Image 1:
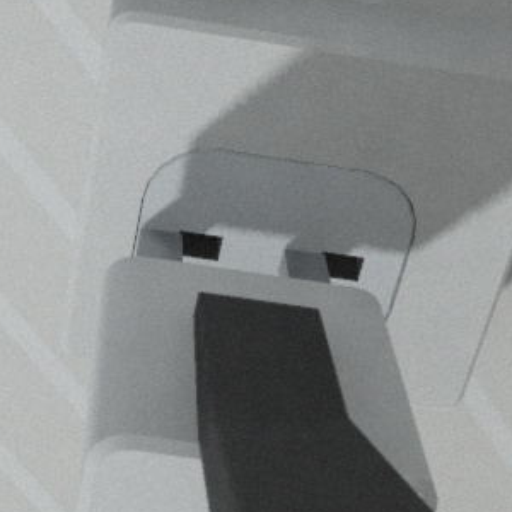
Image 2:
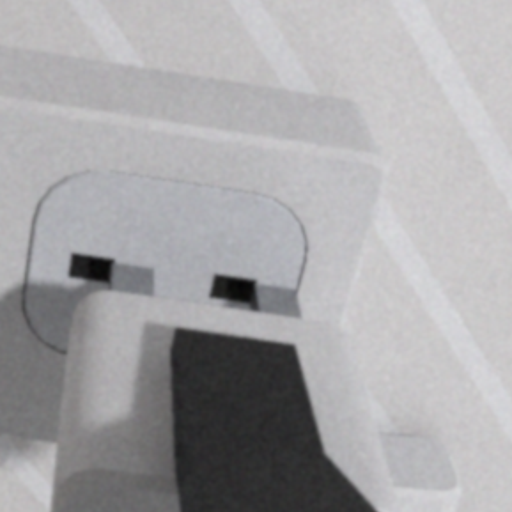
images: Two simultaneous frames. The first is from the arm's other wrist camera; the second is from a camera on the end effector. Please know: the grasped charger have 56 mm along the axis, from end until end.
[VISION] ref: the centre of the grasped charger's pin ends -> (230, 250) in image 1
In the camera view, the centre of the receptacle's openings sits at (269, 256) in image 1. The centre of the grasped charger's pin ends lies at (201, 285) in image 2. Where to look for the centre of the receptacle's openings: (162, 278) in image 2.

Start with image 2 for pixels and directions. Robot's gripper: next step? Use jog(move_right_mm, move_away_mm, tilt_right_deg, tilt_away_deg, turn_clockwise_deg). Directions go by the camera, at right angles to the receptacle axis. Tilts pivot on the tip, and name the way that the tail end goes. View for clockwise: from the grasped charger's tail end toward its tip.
jog(-6.0, -1.5, 0, 0, 0)
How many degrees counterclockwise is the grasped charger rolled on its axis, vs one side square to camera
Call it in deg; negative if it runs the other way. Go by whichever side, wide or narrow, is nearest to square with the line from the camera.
-15
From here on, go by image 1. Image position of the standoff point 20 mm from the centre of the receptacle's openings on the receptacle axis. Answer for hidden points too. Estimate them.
(281, 333)
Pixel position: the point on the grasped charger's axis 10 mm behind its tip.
(233, 286)
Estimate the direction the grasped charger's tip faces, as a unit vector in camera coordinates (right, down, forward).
[0.02, -0.45, 0.89]
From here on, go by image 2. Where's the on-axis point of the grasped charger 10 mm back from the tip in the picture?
(205, 321)
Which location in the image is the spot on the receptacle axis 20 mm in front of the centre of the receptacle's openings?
(164, 354)
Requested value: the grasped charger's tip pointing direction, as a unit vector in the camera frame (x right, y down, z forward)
[0.02, -0.45, 0.89]
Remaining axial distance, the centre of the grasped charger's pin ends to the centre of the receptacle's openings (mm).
0 mm
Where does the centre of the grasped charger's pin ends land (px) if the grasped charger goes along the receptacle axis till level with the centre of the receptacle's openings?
(201, 284)
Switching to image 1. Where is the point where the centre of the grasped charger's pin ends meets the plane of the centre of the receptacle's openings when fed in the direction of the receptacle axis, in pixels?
(230, 249)
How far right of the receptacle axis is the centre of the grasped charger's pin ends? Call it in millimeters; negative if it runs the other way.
-6
